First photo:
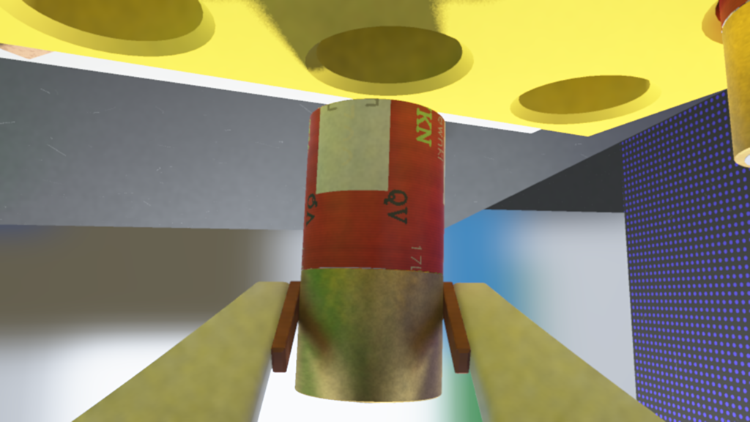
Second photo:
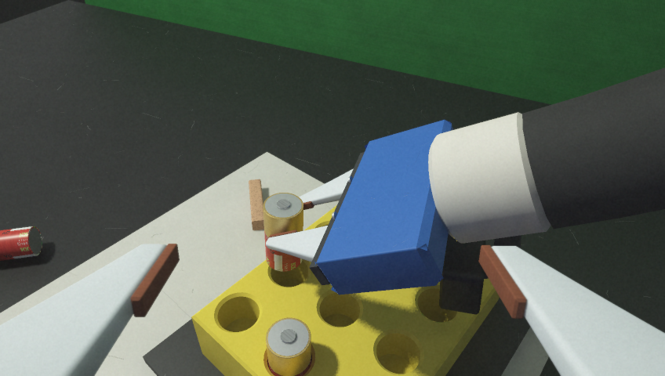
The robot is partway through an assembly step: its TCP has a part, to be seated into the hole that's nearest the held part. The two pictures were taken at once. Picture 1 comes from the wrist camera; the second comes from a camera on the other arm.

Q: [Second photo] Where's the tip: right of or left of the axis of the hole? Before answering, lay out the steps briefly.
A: Tip at x=284, y=257, hole at x=289, y=269
Gap along the axis ≈ 9.4 mm
Pushed straight in, it lands at x=284, y=266
Its miss has a component of 4.5 px left
Scale that way ≈ 1.39 px/mm
Offset = 4.5 / 1.39 = 3.2 mm
Final answer: Left
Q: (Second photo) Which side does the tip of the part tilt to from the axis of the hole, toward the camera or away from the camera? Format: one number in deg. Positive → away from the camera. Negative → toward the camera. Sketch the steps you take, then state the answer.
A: If it were straight, the part would be seen about 41° from end-on
It's seen about 42° from end-on
Its back end leans 42 - 41 = 1° away from the camera, so its tip points toward the camera
Final answer: -1
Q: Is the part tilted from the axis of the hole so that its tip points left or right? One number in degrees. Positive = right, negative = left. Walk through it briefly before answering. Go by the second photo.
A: Tip at x=284, y=257
50 mm back along its center line: x=283, y=205
If it were straight, that would be at x=281, y=206
The difference has a component of 2.1 px right
At about 1.57 px/mm, that's 2.1 / 1.57 = 1.3 mm
Its back end leans asin(1.3 / 50) = 1° that way, so its tip points left
Final answer: -1
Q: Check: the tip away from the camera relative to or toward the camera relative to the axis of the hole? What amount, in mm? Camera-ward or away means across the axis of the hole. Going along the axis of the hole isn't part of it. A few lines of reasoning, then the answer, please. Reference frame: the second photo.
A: The second photo: tip at x=284, y=257, hole at x=289, y=269
The first photo: tip at x=377, y=121, hole at x=389, y=66
Let g be the gap along the axis, d the offset away from the second photo's camera, and s the offset to the right in the second photo
s ≈ -3.2 mm
In the second photo it looks 8.8 mm out along the axis: 0.63 g + 0.77 d + 0.01 s = 8.8
In the first photo it looks 10.4 mm out along the axis: 0.92 g + 0.15 d - 0.37 s = 10.4
Solving: g = 9.4 mm, d = 3.8 mm
Final answer: Away, 3.8 mm
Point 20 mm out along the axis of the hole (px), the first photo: x=389, y=170
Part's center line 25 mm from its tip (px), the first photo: x=372, y=251
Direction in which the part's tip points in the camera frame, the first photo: [0.03, -0.98, 0.17]
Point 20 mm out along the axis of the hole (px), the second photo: x=288, y=251
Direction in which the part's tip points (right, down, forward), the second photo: [-0.06, 0.77, 0.63]
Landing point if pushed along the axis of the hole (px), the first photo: x=377, y=75
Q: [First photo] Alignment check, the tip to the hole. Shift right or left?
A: Right
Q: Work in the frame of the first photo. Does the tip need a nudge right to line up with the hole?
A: Yes
